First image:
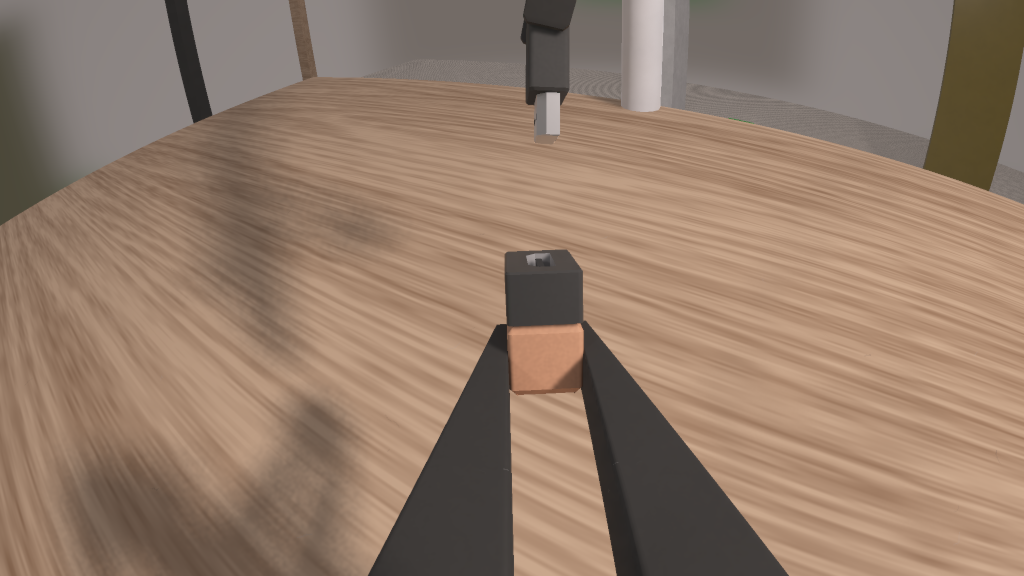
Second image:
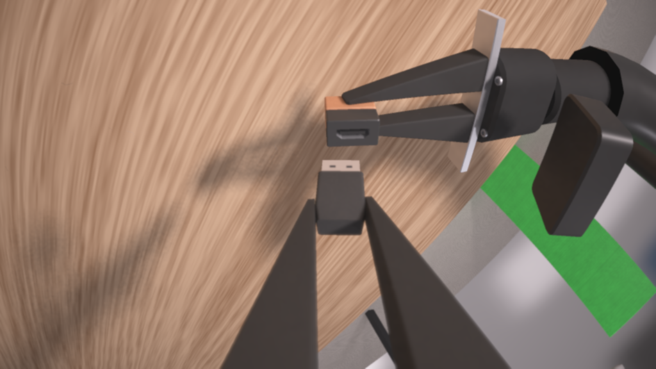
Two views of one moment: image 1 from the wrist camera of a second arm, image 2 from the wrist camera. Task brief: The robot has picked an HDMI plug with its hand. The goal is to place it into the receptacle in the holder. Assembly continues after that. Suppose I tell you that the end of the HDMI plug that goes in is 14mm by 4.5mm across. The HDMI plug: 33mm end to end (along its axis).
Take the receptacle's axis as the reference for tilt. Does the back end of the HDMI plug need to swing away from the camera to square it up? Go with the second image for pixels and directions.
Yes
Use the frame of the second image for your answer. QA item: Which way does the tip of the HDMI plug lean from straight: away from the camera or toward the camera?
The tip leans 3.9° away from the camera.
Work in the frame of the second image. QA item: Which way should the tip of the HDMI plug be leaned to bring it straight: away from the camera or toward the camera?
The tip should be leaned 3.9° toward the camera.
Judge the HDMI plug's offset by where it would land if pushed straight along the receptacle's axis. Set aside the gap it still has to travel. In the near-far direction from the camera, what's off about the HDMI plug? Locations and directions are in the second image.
It's too near the camera.
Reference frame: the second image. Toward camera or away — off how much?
3.5 mm toward the camera.
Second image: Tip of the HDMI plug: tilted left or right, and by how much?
Right by 4.2°
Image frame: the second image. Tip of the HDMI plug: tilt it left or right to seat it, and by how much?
Left by 4.2°
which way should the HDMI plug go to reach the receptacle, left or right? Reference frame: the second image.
right
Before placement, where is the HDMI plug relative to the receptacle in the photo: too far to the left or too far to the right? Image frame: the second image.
It's too far to the left.
